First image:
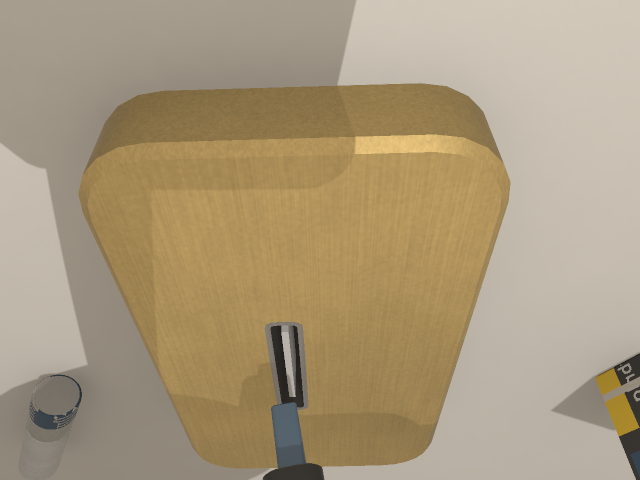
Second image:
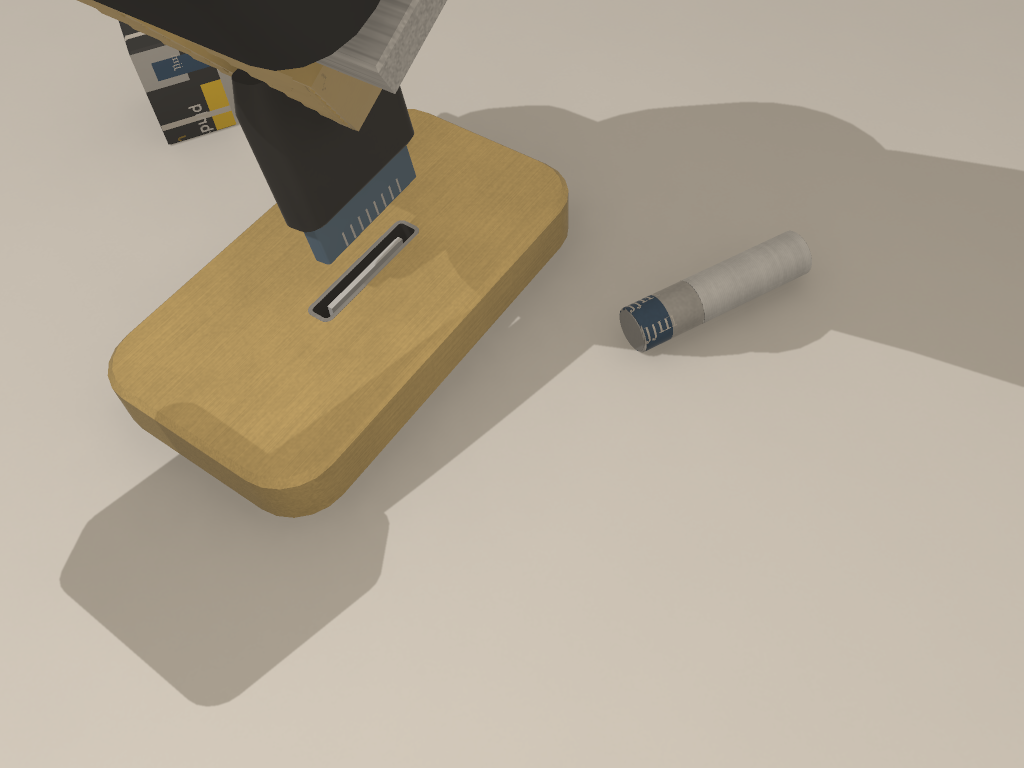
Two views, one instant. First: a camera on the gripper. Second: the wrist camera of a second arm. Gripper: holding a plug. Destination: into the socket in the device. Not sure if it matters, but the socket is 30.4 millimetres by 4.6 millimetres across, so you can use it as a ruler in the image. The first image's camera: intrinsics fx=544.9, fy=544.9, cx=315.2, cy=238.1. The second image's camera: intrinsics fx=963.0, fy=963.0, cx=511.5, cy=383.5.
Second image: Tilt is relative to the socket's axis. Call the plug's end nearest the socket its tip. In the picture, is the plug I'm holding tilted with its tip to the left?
No
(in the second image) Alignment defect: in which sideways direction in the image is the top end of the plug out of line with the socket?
Left
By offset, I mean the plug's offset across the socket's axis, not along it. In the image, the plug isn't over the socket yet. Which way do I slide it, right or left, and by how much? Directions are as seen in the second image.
Left, 3.2 mm
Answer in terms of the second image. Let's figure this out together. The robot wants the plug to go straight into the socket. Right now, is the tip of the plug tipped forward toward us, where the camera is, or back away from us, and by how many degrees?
Forward toward us, 6 degrees.
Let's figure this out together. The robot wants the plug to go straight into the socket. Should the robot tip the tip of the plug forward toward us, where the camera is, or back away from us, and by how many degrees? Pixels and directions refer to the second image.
Back away from us, 6 degrees.
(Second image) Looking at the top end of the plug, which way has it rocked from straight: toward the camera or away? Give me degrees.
Away from the camera, 6°
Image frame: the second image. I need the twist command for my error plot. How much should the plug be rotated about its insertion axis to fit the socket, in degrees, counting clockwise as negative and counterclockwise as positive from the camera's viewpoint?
-2°
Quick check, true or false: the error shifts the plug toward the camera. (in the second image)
False
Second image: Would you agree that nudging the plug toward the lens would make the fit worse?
No
